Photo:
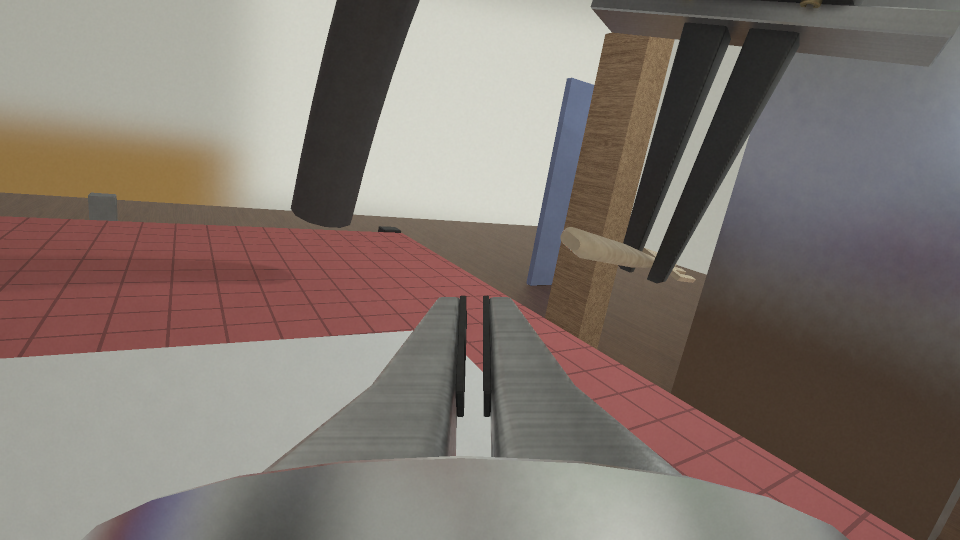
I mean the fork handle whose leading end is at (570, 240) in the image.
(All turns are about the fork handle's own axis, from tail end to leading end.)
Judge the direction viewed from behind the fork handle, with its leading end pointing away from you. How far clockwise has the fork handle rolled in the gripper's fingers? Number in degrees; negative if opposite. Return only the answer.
-18
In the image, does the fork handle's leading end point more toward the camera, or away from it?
toward
